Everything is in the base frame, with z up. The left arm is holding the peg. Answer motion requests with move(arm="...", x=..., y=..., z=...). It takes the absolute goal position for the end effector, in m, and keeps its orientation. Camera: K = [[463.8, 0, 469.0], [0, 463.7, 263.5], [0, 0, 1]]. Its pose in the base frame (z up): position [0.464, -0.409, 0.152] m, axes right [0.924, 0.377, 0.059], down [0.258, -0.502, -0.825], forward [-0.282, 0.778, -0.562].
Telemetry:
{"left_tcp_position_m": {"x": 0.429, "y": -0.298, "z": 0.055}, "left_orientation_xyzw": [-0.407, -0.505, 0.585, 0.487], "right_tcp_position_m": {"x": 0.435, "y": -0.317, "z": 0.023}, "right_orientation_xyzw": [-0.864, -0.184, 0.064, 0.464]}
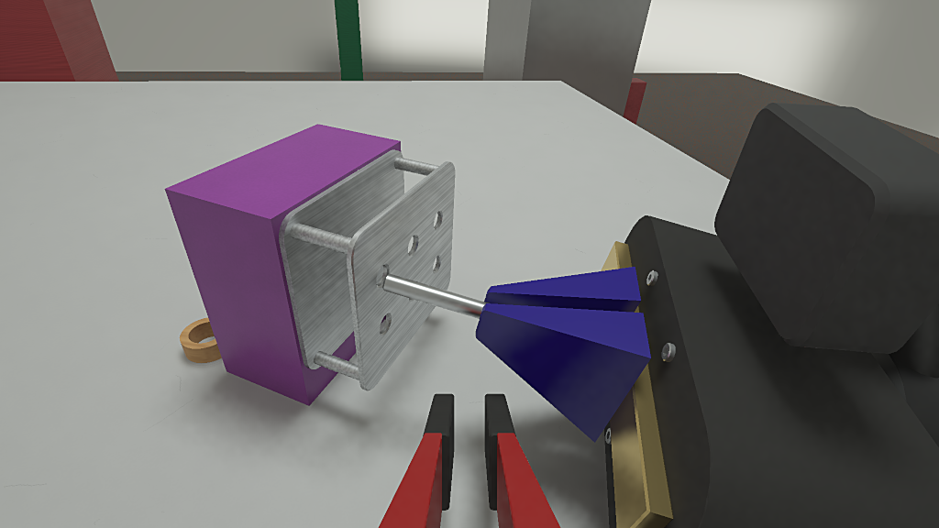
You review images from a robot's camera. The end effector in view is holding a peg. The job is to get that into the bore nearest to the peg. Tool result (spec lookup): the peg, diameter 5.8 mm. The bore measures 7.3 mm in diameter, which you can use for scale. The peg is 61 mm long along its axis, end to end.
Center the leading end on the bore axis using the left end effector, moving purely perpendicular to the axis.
move(arm="left", x=0.429, y=-0.296, z=0.055)
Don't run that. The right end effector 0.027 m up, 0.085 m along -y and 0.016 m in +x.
move(arm="right", x=0.451, y=-0.402, z=0.050)
